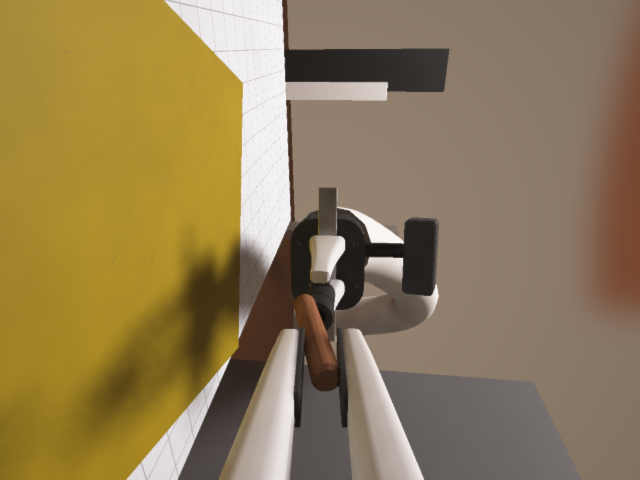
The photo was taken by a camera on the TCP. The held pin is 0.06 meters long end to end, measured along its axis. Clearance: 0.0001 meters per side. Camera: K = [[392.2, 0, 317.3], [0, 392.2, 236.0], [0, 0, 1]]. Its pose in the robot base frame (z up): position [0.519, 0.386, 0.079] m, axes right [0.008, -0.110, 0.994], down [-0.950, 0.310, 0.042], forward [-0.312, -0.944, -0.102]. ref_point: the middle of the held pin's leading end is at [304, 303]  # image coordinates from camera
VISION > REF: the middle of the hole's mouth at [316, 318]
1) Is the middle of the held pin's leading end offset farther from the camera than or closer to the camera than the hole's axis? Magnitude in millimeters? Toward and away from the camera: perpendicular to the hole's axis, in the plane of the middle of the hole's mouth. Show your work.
Tip at [304, 303], hole at [316, 318]
Gap along the axis ≈ 22.2 mm
Pushed straight in, it lands at [309, 288]
Its miss has a component of 26.8 px closer to the camera
Scale that way ≈ 1.95 px/mm
Offset = 26.8 / 1.95 = 13.7 mm
So: closer, 13.7 mm
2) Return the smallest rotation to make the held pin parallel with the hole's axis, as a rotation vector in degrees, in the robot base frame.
[-12, 2, -2]
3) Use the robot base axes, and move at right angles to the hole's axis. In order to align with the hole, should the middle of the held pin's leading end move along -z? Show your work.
Move right ≈ 7.2 mm, along [-0.23, 0.01, 0.97]
Move farther from the camera ≈ 13.8 mm, along [-0.96, 0.16, -0.23]
z: 7.2 × 0.97 + 13.8 × -0.23 = 3.8 mm
So: no
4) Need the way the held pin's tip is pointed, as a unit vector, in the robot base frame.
[-0.11, -0.96, -0.25]
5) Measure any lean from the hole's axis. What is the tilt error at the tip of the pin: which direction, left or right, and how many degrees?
Left, 13°
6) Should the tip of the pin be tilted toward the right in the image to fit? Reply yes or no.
yes
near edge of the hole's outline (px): [318, 309]
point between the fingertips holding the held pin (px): [320, 341]
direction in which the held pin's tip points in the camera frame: [-0.14, -0.20, 0.97]
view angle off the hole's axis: 21 deg
